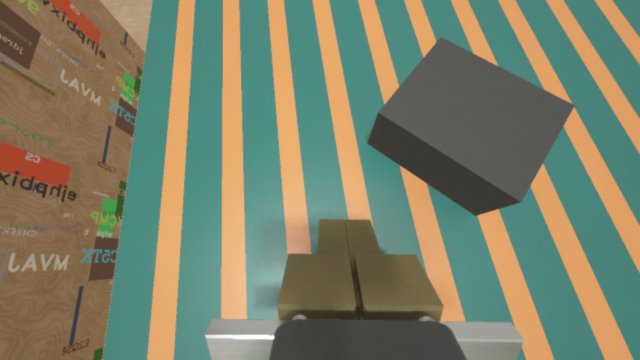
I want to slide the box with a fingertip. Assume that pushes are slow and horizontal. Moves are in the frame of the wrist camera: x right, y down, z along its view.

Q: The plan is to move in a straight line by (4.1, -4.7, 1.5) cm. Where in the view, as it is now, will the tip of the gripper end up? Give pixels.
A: (409, 143)

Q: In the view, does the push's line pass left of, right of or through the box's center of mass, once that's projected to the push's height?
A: Left of it

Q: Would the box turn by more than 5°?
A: Yes.

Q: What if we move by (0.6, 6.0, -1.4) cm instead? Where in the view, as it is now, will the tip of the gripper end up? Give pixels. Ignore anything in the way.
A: (358, 355)
